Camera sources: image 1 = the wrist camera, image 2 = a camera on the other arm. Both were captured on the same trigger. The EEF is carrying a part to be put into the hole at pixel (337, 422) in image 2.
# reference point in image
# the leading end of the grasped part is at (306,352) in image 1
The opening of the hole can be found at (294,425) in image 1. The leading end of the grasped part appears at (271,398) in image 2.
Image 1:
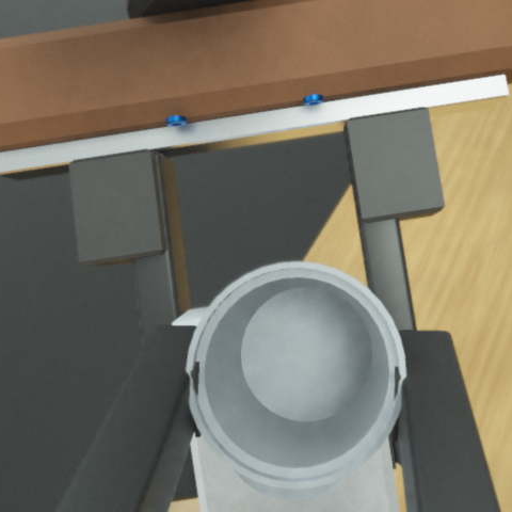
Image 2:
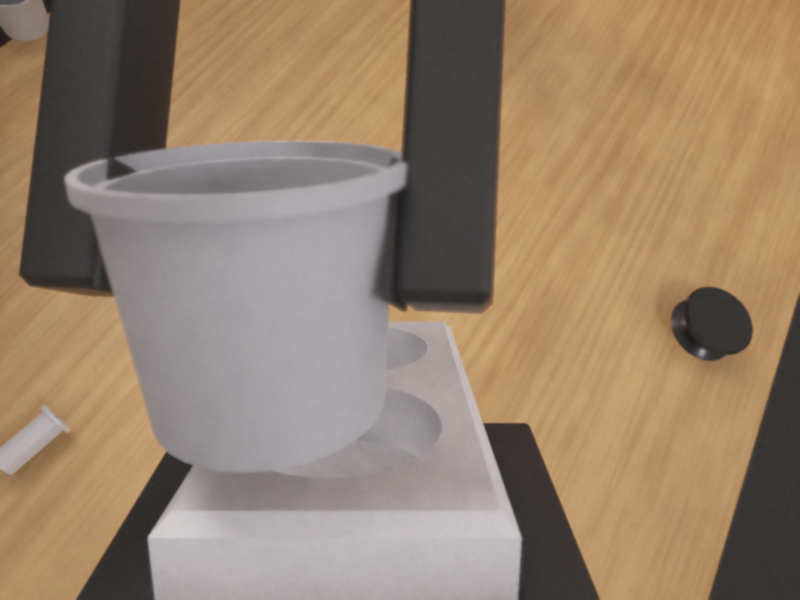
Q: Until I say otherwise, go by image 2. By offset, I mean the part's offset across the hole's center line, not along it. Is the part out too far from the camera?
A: No
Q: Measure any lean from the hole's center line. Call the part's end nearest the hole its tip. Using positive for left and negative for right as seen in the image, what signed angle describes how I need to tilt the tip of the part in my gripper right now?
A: 2°
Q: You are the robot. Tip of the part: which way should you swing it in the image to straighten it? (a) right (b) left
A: b
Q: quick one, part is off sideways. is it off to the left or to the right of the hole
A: to the left
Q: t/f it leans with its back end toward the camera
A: true
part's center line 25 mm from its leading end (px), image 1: (298,368)
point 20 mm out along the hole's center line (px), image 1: (286,463)
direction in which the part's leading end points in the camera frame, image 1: [0.00, 0.15, 0.99]
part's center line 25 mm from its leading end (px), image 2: (250,204)
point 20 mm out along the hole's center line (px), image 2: (335,303)
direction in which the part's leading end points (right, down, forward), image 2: [0.02, 0.93, 0.38]
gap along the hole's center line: 12.3 mm
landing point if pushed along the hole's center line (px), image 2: (276,485)
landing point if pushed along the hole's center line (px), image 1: (309,338)
